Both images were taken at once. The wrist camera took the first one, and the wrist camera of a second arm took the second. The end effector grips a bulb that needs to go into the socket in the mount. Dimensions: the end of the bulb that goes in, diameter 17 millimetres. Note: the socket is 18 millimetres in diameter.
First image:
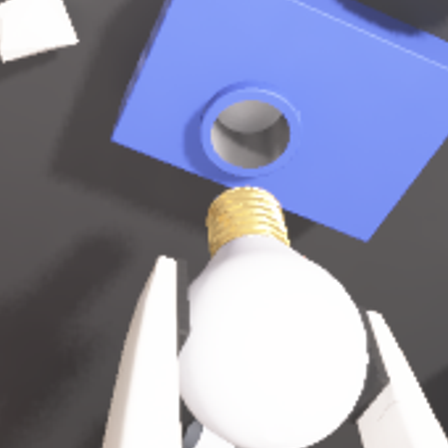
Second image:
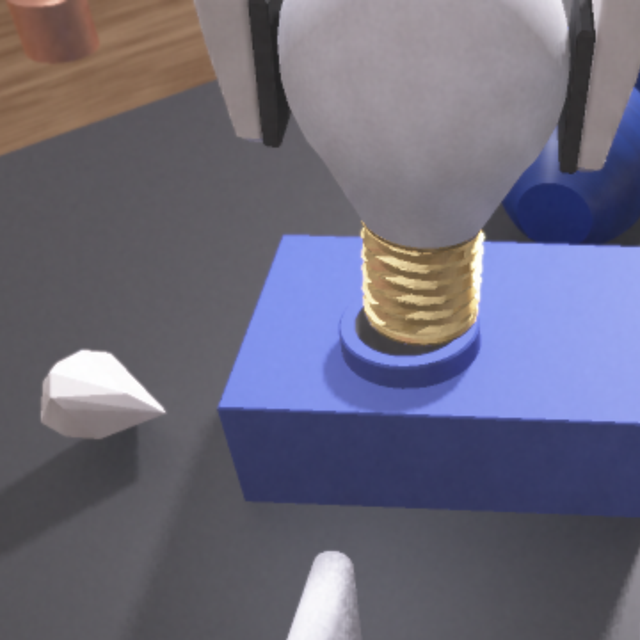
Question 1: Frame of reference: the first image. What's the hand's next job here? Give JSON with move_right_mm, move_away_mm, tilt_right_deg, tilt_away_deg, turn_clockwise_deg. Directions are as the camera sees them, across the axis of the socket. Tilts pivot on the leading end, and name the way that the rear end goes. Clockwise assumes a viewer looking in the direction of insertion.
{"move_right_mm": 2.3, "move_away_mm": -13.5, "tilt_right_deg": -5, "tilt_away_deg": -3, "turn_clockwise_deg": 0}
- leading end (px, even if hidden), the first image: (243, 214)
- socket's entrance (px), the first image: (250, 135)
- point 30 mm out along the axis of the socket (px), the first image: (255, 213)
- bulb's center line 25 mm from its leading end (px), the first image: (257, 295)
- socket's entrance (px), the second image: (409, 321)
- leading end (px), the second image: (421, 312)
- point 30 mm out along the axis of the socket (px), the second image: (391, 151)
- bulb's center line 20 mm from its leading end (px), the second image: (423, 191)
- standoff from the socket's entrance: 11.8 mm
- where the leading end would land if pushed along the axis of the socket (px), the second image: (426, 374)
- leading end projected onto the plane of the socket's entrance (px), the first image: (242, 185)
